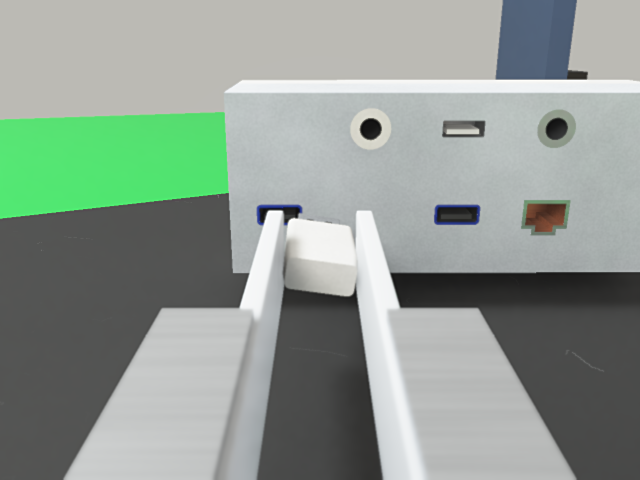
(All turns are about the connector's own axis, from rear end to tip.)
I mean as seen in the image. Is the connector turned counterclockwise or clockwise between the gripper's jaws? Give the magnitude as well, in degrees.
Clockwise, 9 degrees
